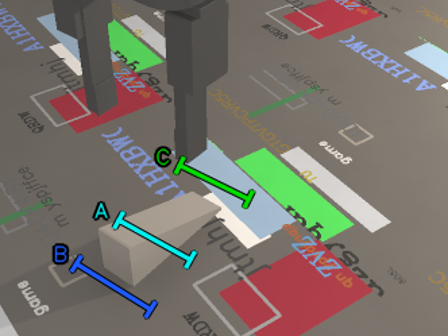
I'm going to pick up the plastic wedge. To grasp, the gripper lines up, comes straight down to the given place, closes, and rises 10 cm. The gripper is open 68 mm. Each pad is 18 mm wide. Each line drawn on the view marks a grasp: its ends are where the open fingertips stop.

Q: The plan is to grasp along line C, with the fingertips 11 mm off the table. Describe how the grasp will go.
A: The fingers miss it, and close on air.
